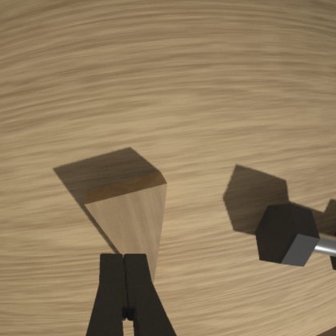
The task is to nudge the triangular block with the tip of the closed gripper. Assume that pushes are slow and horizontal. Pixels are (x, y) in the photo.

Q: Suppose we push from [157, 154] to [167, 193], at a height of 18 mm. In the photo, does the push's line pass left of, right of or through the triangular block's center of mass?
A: Right of it

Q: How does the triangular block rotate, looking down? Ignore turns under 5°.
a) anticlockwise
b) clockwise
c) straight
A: b
